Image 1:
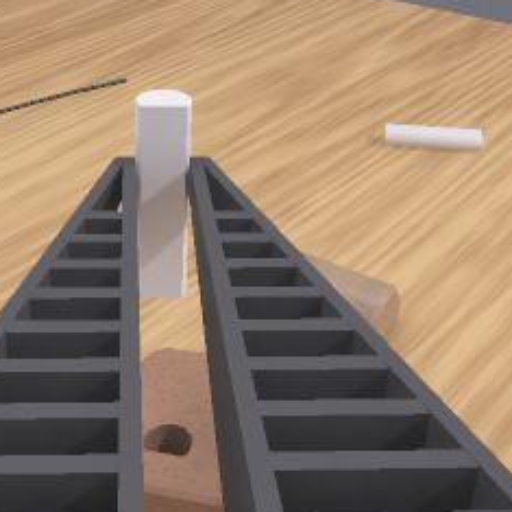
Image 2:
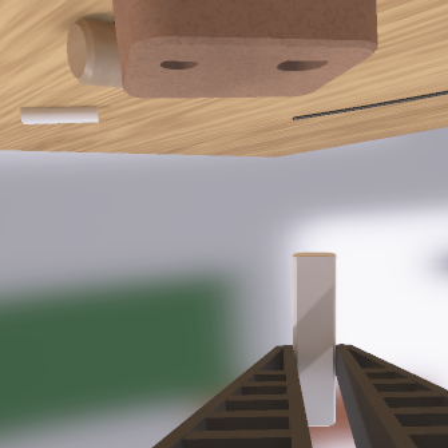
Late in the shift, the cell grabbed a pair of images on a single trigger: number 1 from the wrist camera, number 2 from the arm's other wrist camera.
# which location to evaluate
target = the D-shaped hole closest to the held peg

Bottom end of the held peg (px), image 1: x=160, y=291
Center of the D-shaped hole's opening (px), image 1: x=167, y=441
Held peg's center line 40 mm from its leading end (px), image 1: x=163, y=111
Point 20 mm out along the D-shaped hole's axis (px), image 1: x=164, y=373
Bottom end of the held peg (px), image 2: x=314, y=254
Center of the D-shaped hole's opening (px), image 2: x=302, y=65
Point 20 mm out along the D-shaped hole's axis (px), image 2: x=308, y=158
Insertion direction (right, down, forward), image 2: [-0.08, -0.98, -0.20]
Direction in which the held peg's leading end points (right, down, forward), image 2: [-0.02, -0.97, -0.23]
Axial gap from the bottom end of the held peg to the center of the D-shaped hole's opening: 42 mm
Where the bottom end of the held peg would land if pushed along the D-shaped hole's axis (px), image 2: x=302, y=65
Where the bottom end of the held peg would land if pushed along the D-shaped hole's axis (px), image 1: x=167, y=441
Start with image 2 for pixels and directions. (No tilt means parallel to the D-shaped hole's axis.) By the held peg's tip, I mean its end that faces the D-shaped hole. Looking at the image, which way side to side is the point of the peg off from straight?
Right
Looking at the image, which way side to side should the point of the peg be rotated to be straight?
Left
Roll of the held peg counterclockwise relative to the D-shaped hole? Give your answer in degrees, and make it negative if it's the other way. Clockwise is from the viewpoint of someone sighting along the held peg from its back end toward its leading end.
18
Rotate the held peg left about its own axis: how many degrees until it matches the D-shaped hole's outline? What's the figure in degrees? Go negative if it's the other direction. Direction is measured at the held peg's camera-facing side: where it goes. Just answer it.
-18
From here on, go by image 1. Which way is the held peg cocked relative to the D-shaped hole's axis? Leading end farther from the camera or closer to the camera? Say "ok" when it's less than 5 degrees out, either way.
ok
